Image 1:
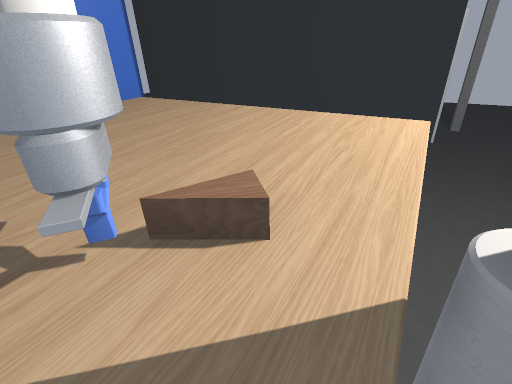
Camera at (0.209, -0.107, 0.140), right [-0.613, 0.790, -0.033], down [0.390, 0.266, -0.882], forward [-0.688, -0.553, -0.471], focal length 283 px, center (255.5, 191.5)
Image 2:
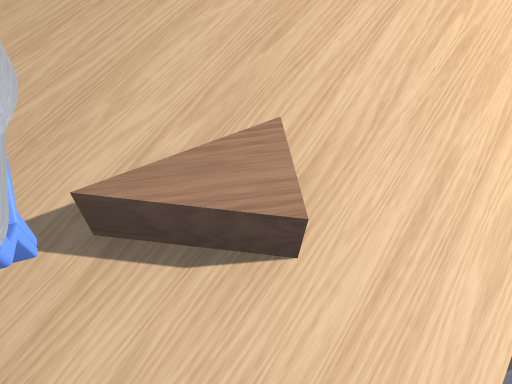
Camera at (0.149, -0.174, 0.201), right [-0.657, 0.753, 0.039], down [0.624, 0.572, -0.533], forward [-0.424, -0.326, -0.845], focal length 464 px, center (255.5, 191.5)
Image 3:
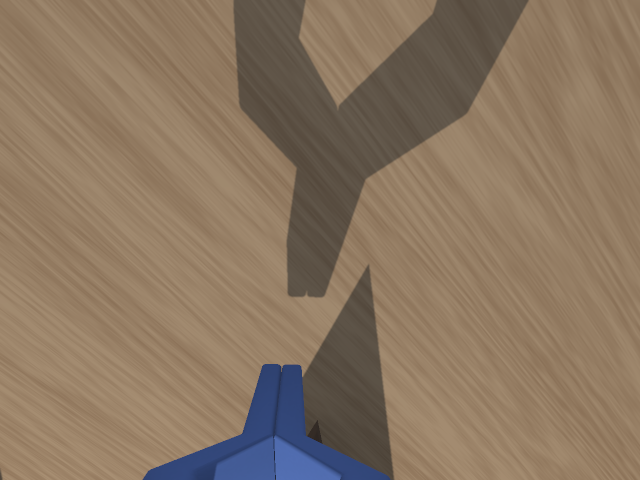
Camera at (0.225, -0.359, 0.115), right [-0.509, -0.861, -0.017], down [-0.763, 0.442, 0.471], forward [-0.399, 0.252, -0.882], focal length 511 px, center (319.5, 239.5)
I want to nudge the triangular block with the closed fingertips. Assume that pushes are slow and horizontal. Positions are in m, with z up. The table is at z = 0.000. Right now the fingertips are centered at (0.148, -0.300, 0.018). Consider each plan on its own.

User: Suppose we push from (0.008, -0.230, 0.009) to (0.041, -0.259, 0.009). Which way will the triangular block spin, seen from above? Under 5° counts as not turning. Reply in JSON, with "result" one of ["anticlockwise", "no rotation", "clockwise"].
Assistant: {"result": "anticlockwise"}

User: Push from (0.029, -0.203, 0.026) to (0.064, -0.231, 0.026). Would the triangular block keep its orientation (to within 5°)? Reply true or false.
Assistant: false

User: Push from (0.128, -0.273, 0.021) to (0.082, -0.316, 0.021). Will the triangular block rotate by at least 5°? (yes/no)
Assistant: yes

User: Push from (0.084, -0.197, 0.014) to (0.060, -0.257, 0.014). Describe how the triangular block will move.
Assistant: It slides, and turns counterclockwise by about 40° (seen from above).

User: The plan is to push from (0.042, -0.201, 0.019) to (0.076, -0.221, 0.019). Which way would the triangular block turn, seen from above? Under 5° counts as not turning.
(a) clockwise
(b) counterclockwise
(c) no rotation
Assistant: a

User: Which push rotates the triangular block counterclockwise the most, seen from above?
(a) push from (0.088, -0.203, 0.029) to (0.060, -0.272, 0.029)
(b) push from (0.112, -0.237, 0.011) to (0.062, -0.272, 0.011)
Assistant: (a)

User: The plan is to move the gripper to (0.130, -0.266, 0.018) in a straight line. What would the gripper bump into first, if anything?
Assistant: Nothing

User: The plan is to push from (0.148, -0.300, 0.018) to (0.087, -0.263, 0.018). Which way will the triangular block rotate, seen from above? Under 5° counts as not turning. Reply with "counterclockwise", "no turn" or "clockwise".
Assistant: clockwise

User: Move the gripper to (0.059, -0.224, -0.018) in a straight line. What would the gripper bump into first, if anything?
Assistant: The triangular block
